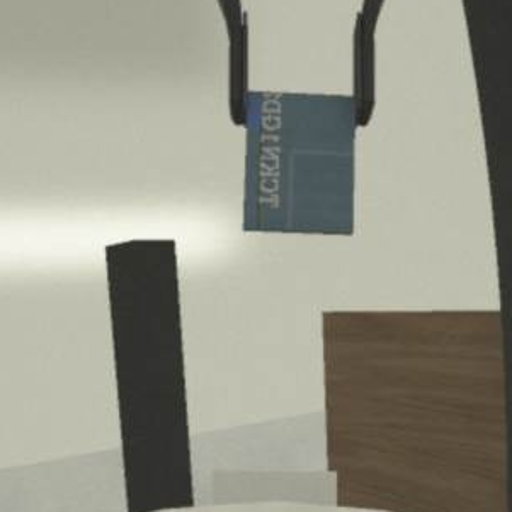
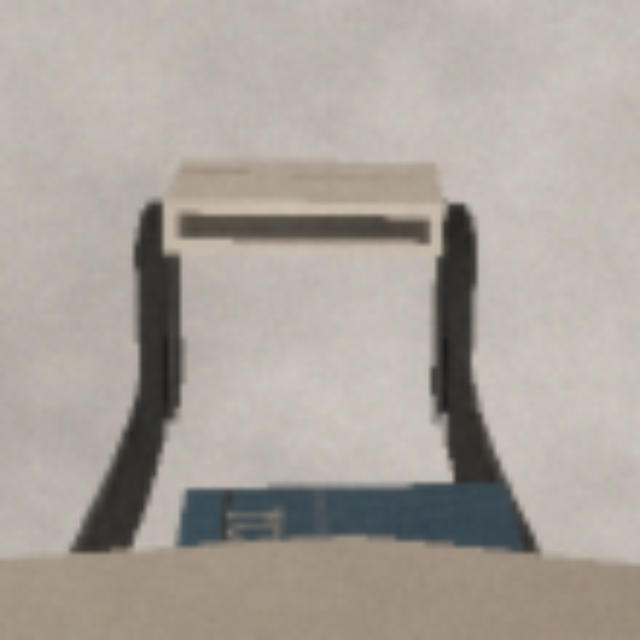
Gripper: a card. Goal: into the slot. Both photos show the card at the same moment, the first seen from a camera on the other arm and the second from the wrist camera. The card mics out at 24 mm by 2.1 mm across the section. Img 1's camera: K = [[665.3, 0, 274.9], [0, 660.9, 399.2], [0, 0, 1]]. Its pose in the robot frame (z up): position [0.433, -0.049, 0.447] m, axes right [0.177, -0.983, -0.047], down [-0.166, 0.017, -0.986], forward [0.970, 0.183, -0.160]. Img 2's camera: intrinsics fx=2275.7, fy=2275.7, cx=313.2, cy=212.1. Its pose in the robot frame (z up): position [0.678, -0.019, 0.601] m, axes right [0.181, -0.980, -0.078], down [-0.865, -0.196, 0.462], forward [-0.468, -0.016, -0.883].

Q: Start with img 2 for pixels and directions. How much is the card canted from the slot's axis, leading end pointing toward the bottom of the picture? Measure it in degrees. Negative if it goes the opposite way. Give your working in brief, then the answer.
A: Leading end at [346, 498]
10 mm back along its center line: [348, 543]
If it were straight, that would be at [344, 543]
The difference has a component of 0.0 px toward the bottom of the picture
At about 13.48 px/mm, that's 0.0 / 13.48 = 0.0 mm
Its rear end leans asin(0.0 / 10) = 0° that way
Final answer: 0
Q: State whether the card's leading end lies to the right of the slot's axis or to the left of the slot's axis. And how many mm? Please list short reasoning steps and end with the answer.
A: Leading end at [346, 498], slot at [303, 228]
Gap along the axis ≈ 52.0 mm
Pushed straight in, it lands at [350, 327]
Its miss has a component of 47.8 px to the right
Scale that way ≈ 10.32 px/mm
Offset = 47.8 / 10.32 = 4.6 mm
Final answer: 4.6 mm right
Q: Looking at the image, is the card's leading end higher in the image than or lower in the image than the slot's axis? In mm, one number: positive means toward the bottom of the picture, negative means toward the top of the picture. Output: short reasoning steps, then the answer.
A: Leading end at [346, 498], slot at [303, 228]
Gap along the axis ≈ 52.0 mm
Pushed straight in, it lands at [350, 327]
Its miss has a component of 99.0 px toward the bottom of the picture
Scale that way ≈ 10.06 px/mm
Offset = 99.0 / 10.06 = 9.8 mm
Final answer: 9.8
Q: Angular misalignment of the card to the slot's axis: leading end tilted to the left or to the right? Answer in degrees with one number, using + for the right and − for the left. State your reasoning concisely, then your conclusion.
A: Leading end at [346, 498]
10 mm back along its center line: [348, 543]
If it were straight, that would be at [344, 543]
The difference has a component of 3.4 px to the right
At about 14.17 px/mm, that's 3.4 / 14.17 = 0.2 mm
Its rear end leans asin(0.2 / 10) = 1° that way, so its leading end points to the left
Final answer: -1
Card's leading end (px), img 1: [297, 231]
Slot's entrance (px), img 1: [274, 471]
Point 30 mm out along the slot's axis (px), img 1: [275, 339]
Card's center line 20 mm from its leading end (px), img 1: [300, 145]
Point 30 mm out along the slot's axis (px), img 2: [293, 301]
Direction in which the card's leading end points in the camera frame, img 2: [0.00, -0.20, 0.98]
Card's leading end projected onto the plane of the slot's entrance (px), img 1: [297, 470]
